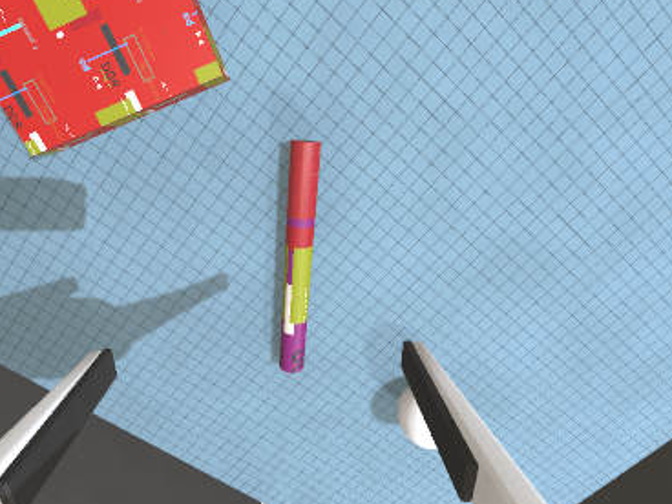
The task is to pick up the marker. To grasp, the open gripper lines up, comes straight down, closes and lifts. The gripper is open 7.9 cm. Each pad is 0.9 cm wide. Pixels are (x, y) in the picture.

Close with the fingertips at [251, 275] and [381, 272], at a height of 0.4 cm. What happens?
It's held firmly, and lifts cleanly.
